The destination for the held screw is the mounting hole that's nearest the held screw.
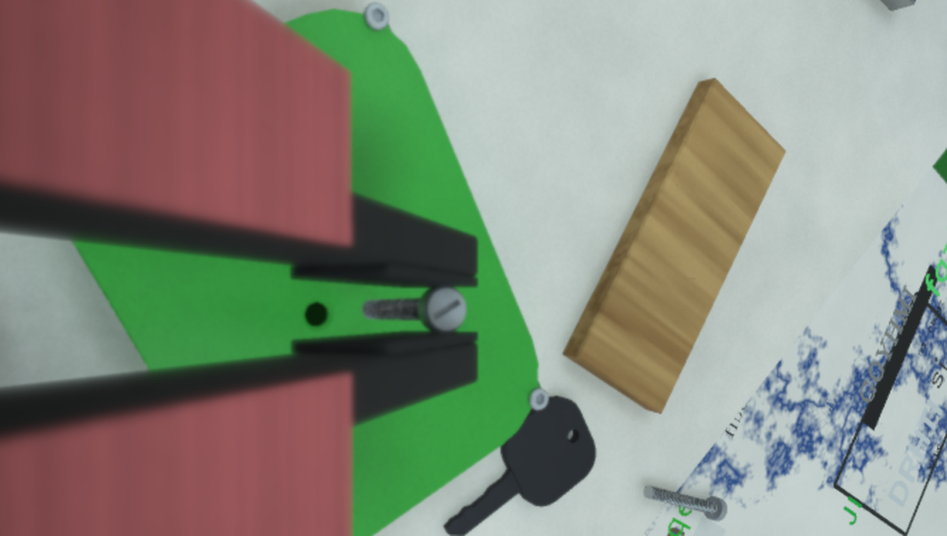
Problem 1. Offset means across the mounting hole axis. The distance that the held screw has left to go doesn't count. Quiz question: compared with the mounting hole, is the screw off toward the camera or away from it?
Away from it
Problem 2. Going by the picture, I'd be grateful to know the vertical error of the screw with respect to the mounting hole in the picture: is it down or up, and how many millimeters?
Up, 4 mm
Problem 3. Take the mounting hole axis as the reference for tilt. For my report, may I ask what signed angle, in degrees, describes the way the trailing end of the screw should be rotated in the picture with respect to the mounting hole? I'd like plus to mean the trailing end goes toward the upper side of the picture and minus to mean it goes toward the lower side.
-5°
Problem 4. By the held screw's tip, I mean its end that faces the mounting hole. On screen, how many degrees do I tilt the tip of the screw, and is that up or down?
5°, up
